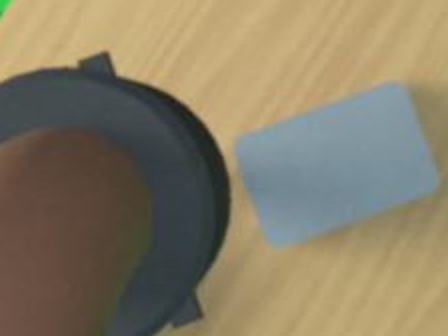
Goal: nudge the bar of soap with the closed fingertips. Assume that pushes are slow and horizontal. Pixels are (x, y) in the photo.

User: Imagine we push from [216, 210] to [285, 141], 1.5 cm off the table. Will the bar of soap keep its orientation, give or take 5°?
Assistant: No.
